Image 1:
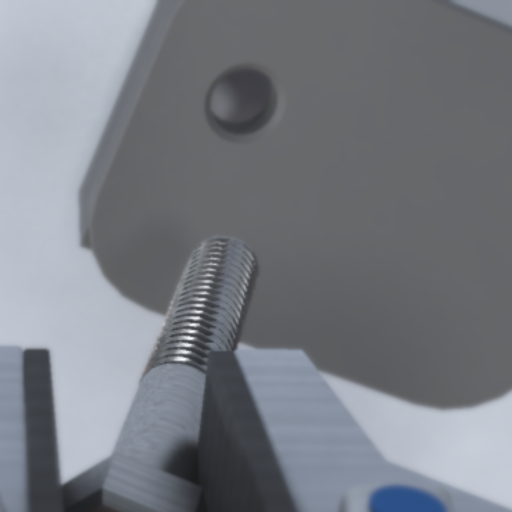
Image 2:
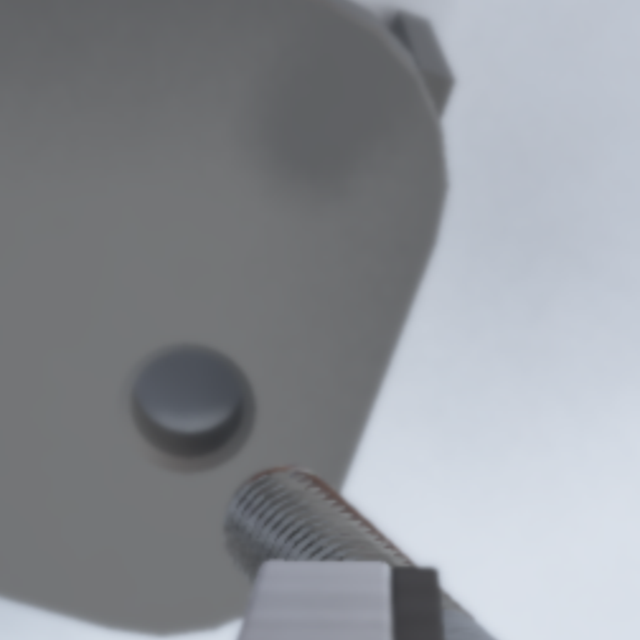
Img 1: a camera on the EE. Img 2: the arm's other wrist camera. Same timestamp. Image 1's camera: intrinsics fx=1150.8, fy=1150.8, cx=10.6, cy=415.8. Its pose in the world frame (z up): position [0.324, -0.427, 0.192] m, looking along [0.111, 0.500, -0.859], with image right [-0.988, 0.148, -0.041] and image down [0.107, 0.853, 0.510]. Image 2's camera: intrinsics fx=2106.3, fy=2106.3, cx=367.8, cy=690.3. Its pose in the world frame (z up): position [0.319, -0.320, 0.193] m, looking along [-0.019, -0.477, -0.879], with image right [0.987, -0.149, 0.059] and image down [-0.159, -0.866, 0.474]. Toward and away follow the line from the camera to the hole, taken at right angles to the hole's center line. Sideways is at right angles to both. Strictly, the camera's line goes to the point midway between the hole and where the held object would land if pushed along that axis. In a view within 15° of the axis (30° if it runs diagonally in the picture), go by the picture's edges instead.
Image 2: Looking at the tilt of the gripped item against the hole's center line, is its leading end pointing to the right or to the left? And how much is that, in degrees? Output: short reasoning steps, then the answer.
Leading end at (281, 523)
10 mm back along its center line: (329, 574)
If it were straight, that would be at (285, 592)
The difference has a component of 44.5 px to the right
At about 17.07 px/mm, that's 44.5 / 17.07 = 2.6 mm
Its rear end leans asin(2.6 / 10) = 15° that way, so its leading end points to the left
Answer: 15° left
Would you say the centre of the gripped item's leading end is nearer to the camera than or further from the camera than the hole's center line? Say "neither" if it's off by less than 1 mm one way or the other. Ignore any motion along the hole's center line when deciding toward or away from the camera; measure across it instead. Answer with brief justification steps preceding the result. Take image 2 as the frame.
Image 2: leading end at (281, 523), hole at (187, 409)
Image 1: leading end at (224, 265), hole at (245, 104)
Let g be the gap along the axis, d the offset away from image 2's camera, and s the offset to the right in image 2
s ≈ 6.6 mm
In image 2 it looks 6.7 mm out along the axis: 0.35 g + 0.93 d - 0.05 s = 6.7
In image 1 it looks 14.7 mm out along the axis: 0.3 g - 0.81 d - 0.5 s = 14.7
Solving: g = 39.9 mm, d = -7.5 mm
Answer: nearer
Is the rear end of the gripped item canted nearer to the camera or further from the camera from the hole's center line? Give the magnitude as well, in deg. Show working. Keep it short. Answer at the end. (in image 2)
Leading end at (281, 523)
10 mm back along its center line: (329, 574)
If it were straight, that would be at (285, 592)
The difference has a component of 15.2 px nearer to the camera
At about 15.45 px/mm, that's 15.2 / 15.45 = 1.0 mm
Its rear end leans asin(1.0 / 10) = 6° that way, so its leading end points further from the camera
Answer: 6° nearer
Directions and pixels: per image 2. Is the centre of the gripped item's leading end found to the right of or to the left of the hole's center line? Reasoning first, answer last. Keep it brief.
Leading end at (281, 523), hole at (187, 409)
Gap along the axis ≈ 39.6 mm
Pushed straight in, it lands at (269, 321)
Its miss has a component of 83.0 px to the right
Scale that way ≈ 12.53 px/mm
Offset = 83.0 / 12.53 = 6.6 mm
Answer: right
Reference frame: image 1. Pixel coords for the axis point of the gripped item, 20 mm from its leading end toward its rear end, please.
(191, 359)
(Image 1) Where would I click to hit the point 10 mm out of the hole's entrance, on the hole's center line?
(255, 125)
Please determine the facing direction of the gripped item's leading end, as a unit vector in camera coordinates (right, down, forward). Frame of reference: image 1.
[0.30, -0.56, 0.77]
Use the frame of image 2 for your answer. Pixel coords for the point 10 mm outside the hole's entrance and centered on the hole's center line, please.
(184, 455)
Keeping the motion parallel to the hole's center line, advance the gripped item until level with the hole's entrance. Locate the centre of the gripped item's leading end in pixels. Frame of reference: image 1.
(191, 154)
